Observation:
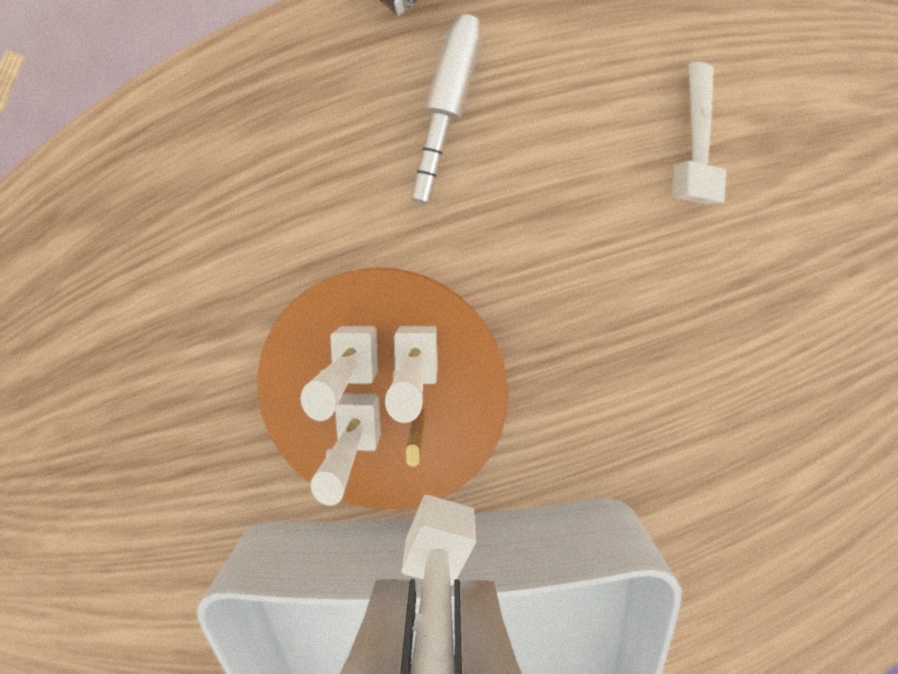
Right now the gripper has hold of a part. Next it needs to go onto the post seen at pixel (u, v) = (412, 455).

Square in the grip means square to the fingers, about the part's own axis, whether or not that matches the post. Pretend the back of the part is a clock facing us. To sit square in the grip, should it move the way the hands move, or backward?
It should move backward, 19°.
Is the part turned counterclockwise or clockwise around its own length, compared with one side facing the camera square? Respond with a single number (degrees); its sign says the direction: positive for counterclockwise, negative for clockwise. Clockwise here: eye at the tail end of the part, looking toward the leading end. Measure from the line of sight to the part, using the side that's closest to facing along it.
-17
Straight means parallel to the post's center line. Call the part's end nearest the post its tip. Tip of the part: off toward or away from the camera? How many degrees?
Toward, 5°
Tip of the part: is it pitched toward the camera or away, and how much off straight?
Toward, 5°
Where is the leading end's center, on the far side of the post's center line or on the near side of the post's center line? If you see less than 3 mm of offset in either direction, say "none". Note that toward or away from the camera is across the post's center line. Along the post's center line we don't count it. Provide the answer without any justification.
Far side
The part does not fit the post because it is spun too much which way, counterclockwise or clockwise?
clockwise
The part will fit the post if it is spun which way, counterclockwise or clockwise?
counterclockwise
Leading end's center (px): x=439, y=524
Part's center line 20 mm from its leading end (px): x=436, y=584
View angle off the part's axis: 39°
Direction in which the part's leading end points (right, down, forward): [0.01, -0.28, 0.96]
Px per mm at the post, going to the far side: 3.2
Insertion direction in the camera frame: [0.00, -0.21, 0.98]
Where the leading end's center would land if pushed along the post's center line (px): x=440, y=478
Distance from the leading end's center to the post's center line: 10.6 mm
